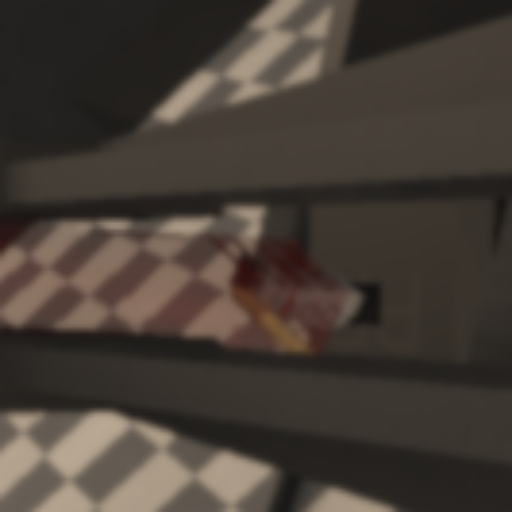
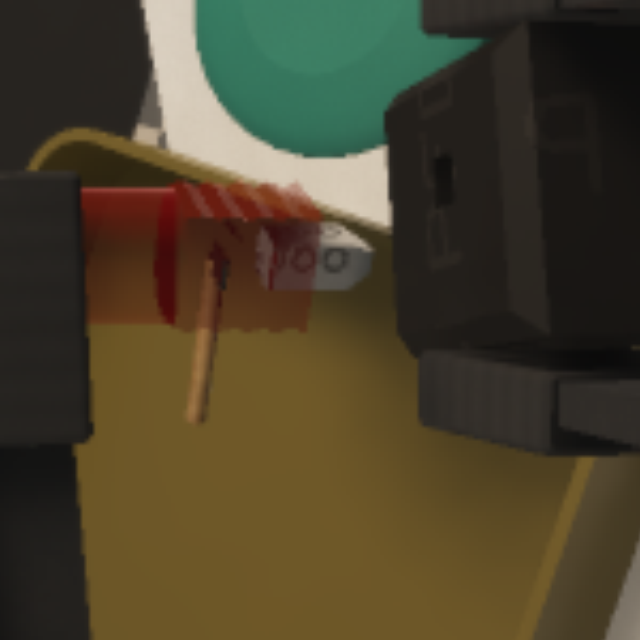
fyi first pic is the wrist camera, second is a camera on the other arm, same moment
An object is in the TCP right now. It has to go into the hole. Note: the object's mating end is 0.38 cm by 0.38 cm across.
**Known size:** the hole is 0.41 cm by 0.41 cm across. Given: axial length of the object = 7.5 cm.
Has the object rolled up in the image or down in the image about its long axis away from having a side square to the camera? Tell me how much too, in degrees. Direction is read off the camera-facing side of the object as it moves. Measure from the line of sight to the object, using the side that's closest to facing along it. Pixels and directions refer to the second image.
Unclear from this view: probably between 7° up and 33° down. I'd look again from closer, or from another side.
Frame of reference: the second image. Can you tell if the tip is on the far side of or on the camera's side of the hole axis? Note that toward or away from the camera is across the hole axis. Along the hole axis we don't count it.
camera's side
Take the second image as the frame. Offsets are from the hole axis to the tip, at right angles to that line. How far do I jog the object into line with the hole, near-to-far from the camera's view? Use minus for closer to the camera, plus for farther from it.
+1.1 mm
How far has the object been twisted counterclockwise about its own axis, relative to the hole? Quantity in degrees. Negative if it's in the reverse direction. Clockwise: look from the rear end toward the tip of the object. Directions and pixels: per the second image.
-31
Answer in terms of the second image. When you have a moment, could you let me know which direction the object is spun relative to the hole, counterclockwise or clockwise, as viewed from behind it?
Clockwise
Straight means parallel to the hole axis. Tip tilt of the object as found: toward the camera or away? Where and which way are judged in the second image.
As found, the tip is tilted 2° away from the camera.
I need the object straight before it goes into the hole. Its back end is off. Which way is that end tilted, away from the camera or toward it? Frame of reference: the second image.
Toward the camera.
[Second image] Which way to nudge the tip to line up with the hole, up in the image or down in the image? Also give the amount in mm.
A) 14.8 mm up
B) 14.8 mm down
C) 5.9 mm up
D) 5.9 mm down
C
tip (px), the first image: x=353, y=299
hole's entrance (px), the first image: x=365, y=304
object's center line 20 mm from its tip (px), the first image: x=159, y=285
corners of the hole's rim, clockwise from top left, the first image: x=349, y=282, x=381, y=283, x=380, y=326, x=349, y=324
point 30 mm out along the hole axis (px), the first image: x=87, y=294
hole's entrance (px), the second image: x=443, y=180
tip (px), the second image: x=367, y=257
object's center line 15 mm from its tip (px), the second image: x=177, y=256
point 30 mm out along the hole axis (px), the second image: x=60, y=185
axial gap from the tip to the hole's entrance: 6.5 mm
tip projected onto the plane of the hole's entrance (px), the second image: x=449, y=256
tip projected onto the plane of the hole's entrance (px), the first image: x=412, y=301
